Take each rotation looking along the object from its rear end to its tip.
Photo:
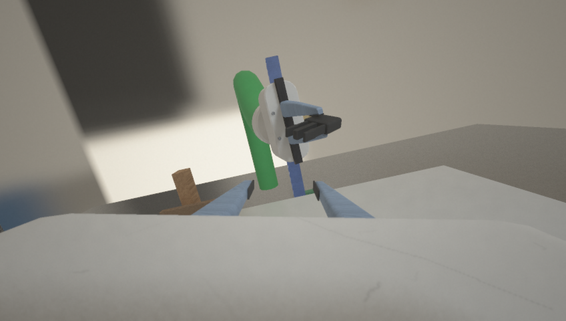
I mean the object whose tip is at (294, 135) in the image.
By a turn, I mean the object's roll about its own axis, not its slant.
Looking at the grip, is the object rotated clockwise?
No
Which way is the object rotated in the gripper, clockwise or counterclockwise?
Counterclockwise
